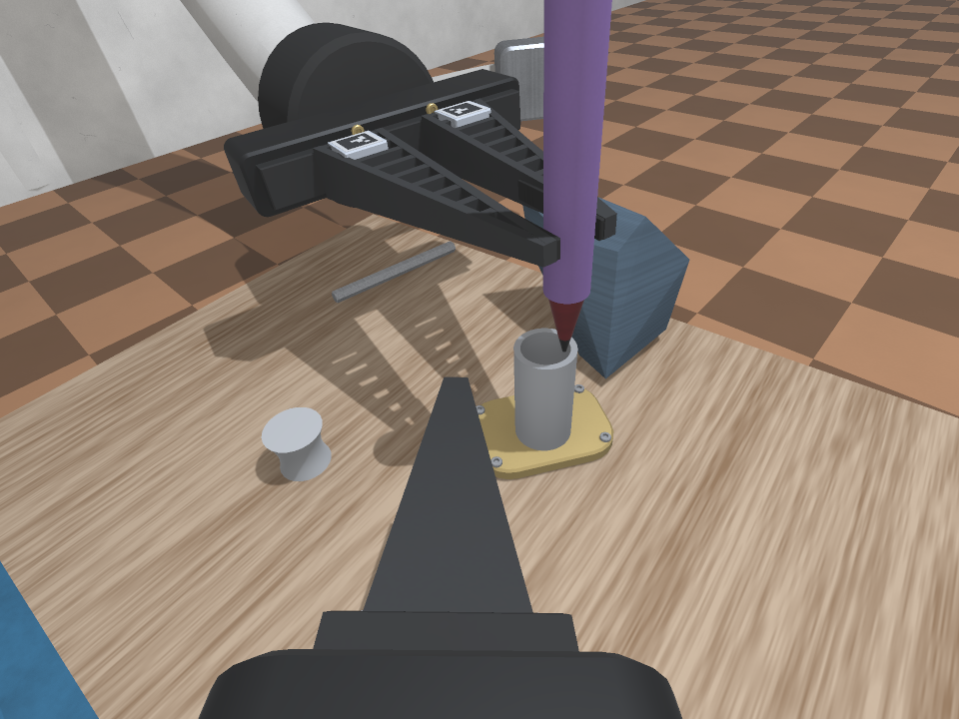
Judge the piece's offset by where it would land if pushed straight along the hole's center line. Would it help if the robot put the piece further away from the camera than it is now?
Yes
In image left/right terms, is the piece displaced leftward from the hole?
No
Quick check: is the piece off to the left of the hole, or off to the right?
It's off to the right.
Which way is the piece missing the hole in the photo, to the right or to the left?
It's missing it to the right.
